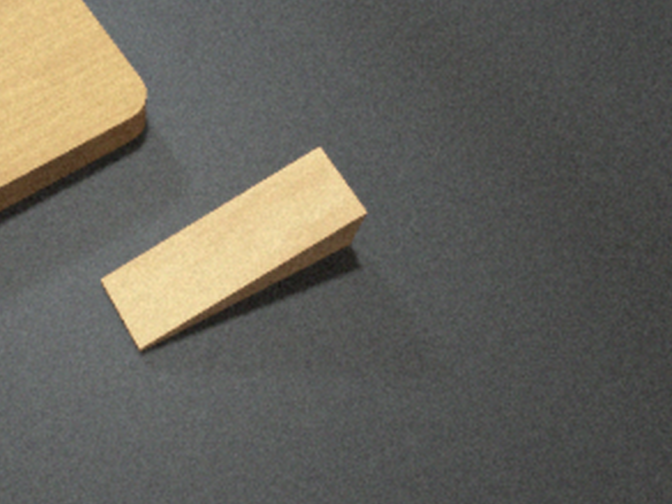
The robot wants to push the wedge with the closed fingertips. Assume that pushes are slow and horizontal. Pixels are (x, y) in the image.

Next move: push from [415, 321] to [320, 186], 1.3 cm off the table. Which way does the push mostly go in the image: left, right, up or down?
up

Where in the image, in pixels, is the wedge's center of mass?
[256, 239]

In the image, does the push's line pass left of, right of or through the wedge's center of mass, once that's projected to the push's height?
Right of it

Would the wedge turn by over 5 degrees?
Yes.
